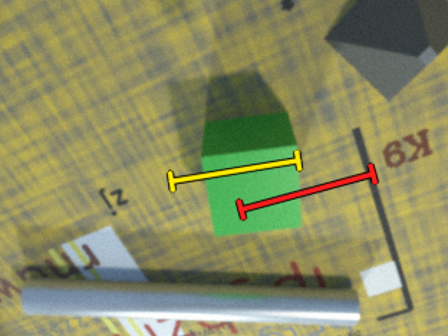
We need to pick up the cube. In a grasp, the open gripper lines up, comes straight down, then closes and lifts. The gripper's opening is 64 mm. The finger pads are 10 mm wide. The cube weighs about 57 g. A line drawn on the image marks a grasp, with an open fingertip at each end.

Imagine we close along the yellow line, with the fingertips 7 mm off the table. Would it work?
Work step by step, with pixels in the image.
Open fingertips: (171, 181) and (298, 160)
Way in: clear.
The fingers overlap it by 33 mm from their tips.
Width at the pads: 39 mm
Once gripped, the pads press on it head-on.
Weight: about 57 g
Center of mass: (251, 173), 4 mm horizontally from the middle of where it's gripped
The pads can hold that.
Answer: Yes.
